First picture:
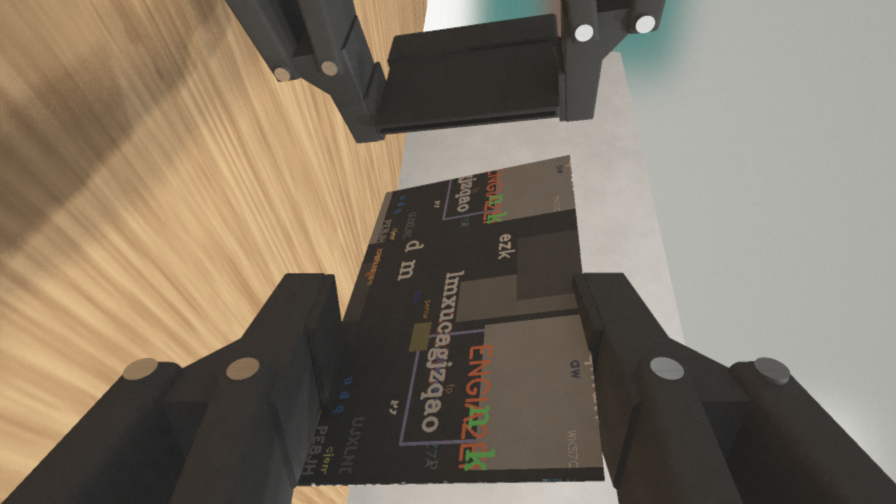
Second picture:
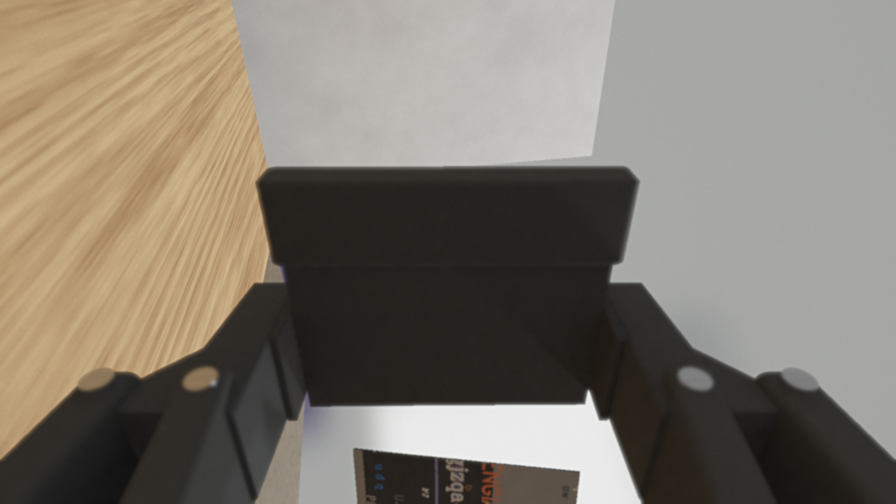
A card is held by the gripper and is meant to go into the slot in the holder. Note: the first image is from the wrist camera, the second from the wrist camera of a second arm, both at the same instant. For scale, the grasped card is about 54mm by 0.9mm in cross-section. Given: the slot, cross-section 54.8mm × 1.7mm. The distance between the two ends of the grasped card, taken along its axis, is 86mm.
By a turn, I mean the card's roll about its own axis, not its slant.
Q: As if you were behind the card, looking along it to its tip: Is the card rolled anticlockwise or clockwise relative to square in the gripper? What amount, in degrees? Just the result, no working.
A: 17.7° anticlockwise
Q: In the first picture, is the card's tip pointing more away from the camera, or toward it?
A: Away
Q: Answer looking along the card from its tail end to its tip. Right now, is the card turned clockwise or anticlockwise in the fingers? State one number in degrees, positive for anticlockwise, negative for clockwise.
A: 17.7
